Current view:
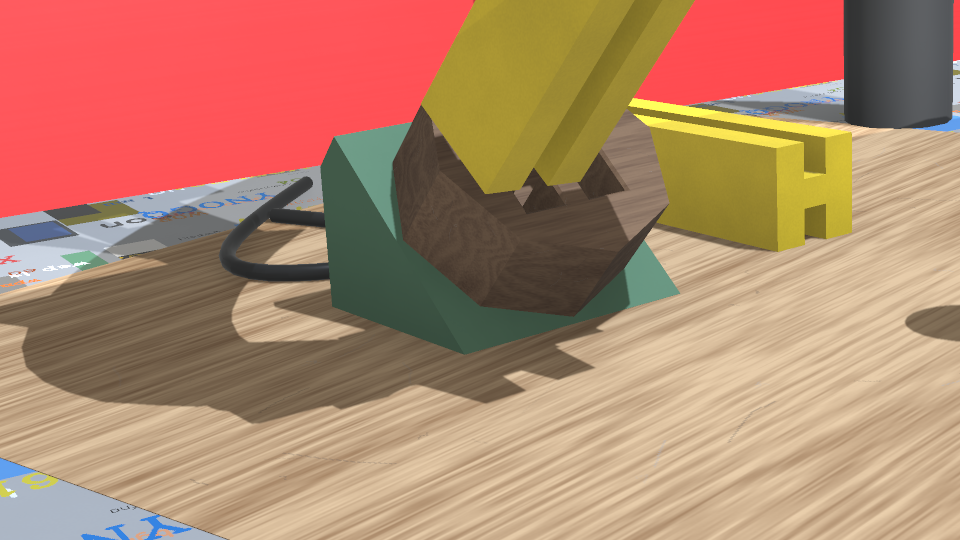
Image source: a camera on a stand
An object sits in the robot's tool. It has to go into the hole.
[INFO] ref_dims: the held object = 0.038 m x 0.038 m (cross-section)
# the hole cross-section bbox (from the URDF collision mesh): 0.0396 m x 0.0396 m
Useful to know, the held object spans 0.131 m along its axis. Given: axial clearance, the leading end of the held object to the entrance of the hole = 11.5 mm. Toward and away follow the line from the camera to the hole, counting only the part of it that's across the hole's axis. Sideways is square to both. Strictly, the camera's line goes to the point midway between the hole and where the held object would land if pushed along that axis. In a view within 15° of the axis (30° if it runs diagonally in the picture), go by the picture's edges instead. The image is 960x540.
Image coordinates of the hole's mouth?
[546, 151]
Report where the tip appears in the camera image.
[501, 143]
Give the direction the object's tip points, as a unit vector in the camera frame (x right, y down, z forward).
[-0.41, 0.67, 0.62]
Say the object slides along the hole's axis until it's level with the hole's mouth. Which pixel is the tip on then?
[487, 167]
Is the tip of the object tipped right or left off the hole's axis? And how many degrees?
left, 1 degree
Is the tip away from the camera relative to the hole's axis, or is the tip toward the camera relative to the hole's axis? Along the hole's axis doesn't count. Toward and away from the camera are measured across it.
toward
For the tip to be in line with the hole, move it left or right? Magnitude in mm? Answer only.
right, 13.5 mm
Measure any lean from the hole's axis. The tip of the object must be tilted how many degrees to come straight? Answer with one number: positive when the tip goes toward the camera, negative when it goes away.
-8°
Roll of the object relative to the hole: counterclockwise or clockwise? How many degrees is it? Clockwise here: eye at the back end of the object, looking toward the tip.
0 degrees
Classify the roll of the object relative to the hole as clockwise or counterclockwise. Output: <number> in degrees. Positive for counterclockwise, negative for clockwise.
0
